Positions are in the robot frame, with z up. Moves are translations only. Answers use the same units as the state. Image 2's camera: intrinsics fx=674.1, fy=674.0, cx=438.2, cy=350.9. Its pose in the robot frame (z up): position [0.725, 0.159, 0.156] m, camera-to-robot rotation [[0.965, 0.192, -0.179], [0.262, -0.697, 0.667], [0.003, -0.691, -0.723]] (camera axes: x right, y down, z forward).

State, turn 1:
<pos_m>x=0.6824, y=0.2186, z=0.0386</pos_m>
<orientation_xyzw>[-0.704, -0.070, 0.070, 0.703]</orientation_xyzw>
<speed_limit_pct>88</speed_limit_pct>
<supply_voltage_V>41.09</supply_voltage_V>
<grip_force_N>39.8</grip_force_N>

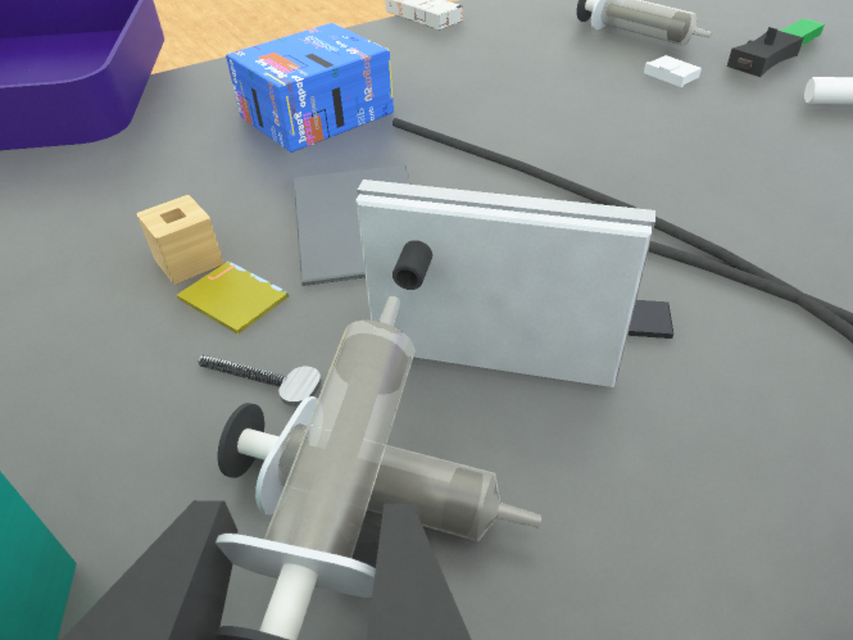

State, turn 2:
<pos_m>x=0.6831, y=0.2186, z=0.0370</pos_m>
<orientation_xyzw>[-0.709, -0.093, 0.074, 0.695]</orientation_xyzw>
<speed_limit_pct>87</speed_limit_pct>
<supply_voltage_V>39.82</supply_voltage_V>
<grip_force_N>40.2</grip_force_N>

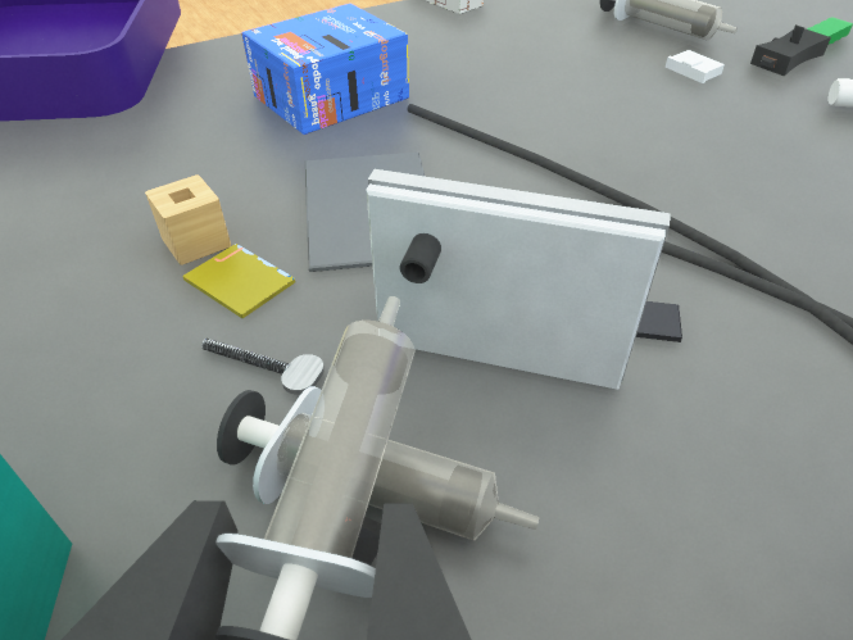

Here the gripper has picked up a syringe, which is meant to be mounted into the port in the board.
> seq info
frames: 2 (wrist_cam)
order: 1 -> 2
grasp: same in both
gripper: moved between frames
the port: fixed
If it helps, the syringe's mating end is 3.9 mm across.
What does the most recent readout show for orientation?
[-0.709, -0.093, 0.074, 0.695]

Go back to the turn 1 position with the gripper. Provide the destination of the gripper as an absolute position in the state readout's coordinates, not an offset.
x=0.6824, y=0.2186, z=0.0386
